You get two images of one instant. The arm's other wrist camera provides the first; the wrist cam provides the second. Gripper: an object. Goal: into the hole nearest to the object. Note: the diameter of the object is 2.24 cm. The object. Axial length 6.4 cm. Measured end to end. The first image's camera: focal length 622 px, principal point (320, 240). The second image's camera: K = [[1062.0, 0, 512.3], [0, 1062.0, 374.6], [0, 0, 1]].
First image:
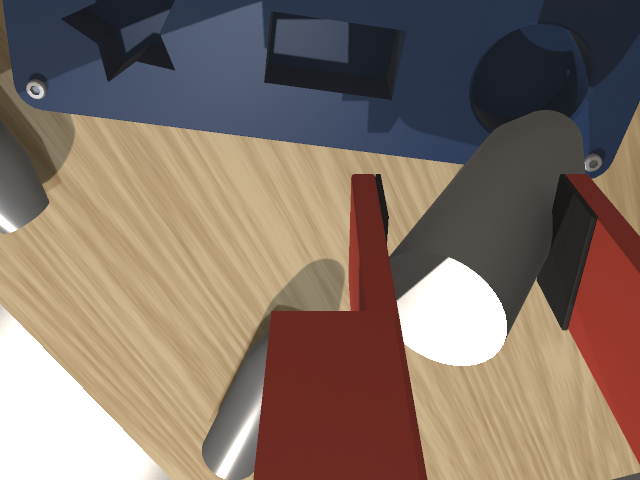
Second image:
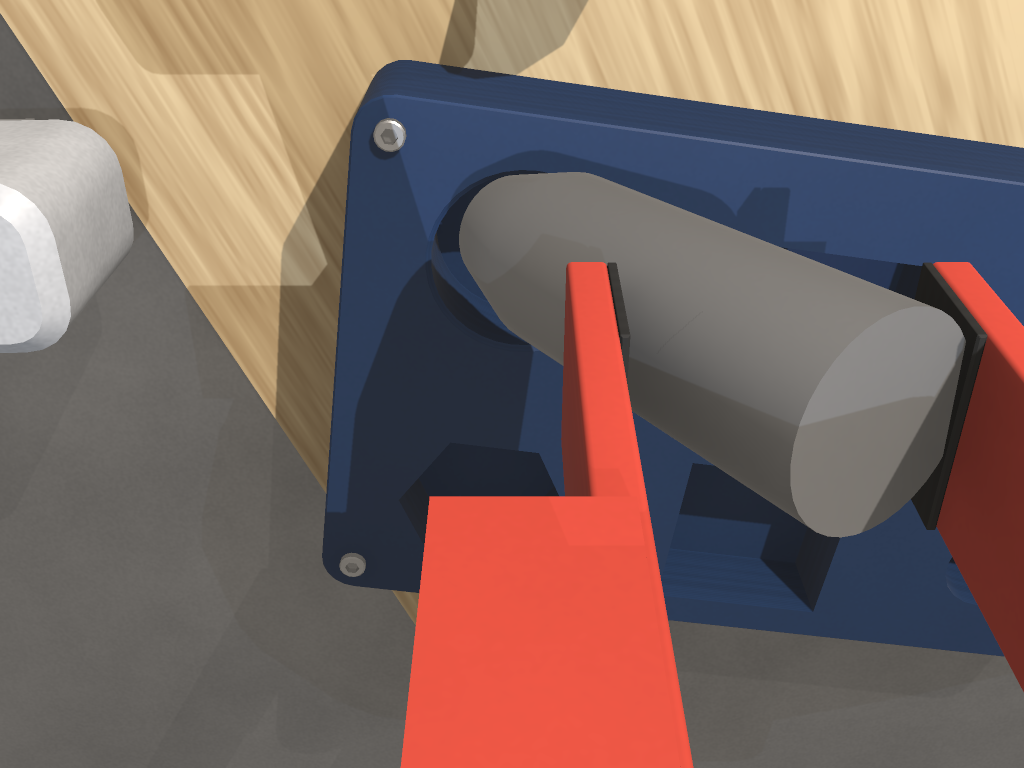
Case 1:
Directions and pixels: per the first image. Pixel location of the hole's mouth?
(532, 85)

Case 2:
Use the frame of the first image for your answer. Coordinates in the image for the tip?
(546, 142)

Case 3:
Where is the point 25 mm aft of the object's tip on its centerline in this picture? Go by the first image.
(513, 193)

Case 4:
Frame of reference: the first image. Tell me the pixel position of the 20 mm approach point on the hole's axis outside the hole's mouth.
(559, 119)

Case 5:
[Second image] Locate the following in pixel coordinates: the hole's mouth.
(523, 265)

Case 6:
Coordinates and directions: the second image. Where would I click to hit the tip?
(509, 231)

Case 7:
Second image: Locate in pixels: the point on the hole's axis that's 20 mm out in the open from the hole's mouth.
(525, 325)

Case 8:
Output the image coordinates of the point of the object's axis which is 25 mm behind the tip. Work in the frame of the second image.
(619, 288)

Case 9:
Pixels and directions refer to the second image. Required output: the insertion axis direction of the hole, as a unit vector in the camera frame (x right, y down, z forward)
[0.00, -0.49, 0.87]

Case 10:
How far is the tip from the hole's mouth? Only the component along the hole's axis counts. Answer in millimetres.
11 mm

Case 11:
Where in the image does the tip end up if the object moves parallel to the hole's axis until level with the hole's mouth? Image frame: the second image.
(509, 204)

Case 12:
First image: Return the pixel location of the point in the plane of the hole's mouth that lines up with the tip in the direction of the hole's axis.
(533, 123)

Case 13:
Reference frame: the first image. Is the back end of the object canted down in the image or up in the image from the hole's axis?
down

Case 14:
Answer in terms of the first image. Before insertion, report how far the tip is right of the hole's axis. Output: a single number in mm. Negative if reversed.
+2

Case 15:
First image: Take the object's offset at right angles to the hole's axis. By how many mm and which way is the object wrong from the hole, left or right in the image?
2 mm right

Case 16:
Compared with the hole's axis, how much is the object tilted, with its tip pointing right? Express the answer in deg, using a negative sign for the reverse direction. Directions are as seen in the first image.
+31

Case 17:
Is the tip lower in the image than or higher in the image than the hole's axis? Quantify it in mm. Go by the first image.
10 mm lower

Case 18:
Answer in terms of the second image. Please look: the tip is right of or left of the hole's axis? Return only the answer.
left

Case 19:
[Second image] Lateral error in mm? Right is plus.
-2 mm

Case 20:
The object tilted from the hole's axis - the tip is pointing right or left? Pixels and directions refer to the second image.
left

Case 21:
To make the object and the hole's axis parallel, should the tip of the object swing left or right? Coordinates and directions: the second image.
right
